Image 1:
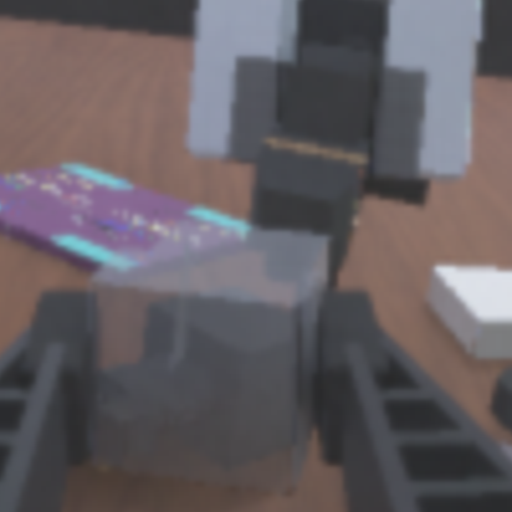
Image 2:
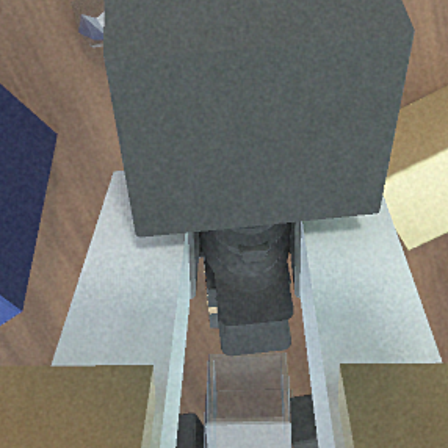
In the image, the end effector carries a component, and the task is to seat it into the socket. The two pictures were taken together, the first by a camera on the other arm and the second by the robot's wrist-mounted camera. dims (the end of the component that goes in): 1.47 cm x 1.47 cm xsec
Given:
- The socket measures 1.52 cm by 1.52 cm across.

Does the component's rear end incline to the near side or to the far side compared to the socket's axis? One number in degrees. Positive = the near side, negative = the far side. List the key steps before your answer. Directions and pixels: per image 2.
Tip at [244, 301]
50 mm back along its center line: [243, 127]
If it were straight, that would be at [236, 88]
The difference has a component of 34.2 px to the near side
At about 3.64 px/mm, that's 34.2 / 3.64 = 9.4 mm
Its rear end leans asin(9.4 / 50) = 11° that way, so its tip points to the far side
=> 11
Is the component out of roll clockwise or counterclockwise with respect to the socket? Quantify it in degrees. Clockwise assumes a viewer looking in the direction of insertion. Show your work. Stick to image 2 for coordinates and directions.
Across its tip, its midline runs from [218, 304] to [271, 298]
Matched to the socket, that would run from [218, 301] to [271, 300]
So it's rolled about 6° counterclockwise
=> 6 degrees counterclockwise
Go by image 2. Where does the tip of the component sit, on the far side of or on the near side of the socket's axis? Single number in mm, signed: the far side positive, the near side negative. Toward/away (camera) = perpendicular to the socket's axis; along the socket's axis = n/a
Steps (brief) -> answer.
Image 2: tip at [244, 301], socket at [247, 386]
Image 1: tip at [293, 227], socket at [249, 299]
Let g be the gap along the axis, d the offset away from image 2's camera, and s the offset to the right in image 2
s ≈ 0.1 mm
In image 2 it looks 15.7 mm out along the axis: 0.58 g + 0.81 d = 15.7
In image 1 it looks 11.8 mm out along the axis: 0.41 g - 0.82 d + 0.41 s = 11.8
Solving: g = 27.7 mm, d = -0.5 mm
=> -0.5
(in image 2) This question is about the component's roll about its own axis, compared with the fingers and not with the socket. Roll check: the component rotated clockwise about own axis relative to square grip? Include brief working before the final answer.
Across its tip, its midline runs from [218, 304] to [271, 298]
Square in the fingers, that would run from [218, 301] to [271, 300]
So it's rolled about 6° counterclockwise
=> No
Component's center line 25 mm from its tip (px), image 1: [326, 155]
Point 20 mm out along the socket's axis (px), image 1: [282, 248]
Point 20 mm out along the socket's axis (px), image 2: [245, 324]
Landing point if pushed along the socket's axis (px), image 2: [248, 388]
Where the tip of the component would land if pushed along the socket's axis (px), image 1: [250, 295]
